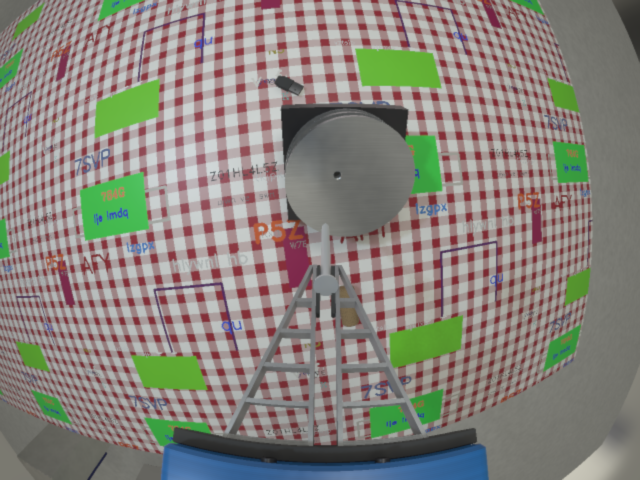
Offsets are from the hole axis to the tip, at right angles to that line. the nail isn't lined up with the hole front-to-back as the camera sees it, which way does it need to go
forward, toward the camera
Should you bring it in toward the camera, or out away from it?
In toward the camera
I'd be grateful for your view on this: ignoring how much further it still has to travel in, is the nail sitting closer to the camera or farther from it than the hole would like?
farther
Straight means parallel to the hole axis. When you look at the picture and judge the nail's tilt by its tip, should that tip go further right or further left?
The tip should go further left.
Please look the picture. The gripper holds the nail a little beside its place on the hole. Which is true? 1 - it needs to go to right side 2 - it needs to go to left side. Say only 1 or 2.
1
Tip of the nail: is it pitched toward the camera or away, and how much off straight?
Away, 15°
